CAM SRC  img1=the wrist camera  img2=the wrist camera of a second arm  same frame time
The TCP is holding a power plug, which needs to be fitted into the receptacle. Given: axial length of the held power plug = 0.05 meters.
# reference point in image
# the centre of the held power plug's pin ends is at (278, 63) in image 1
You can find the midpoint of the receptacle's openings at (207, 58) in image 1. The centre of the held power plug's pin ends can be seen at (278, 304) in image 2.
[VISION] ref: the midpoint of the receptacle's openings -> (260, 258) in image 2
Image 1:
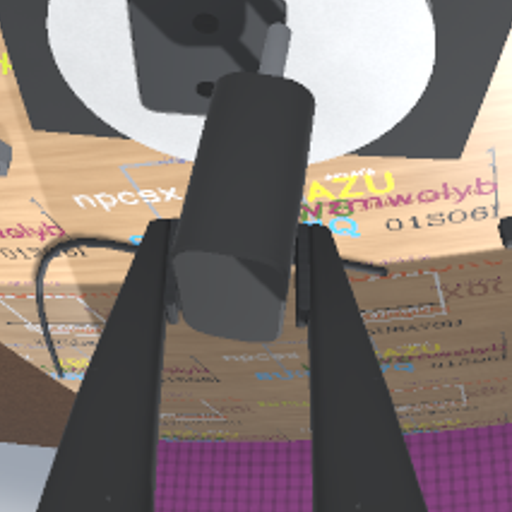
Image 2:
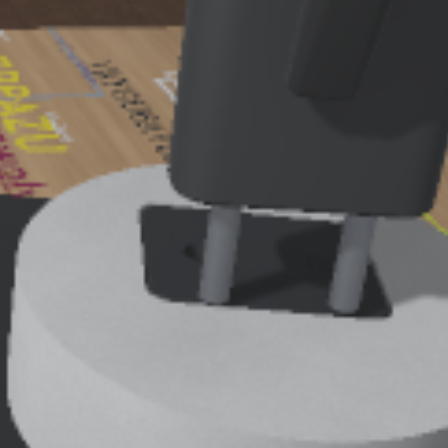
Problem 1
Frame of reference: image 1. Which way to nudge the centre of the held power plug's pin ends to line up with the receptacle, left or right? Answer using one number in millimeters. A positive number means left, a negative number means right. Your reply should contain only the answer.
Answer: 14

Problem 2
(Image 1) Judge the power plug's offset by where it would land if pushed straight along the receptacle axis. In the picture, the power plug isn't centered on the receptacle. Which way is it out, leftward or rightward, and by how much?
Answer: Rightward, 14 mm
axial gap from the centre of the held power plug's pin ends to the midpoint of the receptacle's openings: 1 mm
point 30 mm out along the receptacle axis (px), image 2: (301, 72)
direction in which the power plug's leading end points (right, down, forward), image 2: [-0.08, 0.87, 0.49]
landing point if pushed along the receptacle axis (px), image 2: (277, 307)

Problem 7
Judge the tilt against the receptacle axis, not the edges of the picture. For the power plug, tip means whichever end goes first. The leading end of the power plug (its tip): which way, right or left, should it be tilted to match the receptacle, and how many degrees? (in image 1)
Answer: Left, 6°
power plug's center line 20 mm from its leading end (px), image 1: (260, 147)

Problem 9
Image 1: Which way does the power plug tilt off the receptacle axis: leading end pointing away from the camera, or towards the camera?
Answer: towards

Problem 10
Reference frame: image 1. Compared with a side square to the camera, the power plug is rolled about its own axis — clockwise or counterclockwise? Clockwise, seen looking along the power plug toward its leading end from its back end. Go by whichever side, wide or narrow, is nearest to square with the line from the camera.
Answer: counterclockwise
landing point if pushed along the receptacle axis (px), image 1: (278, 60)
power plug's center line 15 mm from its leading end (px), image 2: (295, 207)

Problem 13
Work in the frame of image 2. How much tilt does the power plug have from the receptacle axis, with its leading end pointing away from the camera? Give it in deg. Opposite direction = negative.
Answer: -6
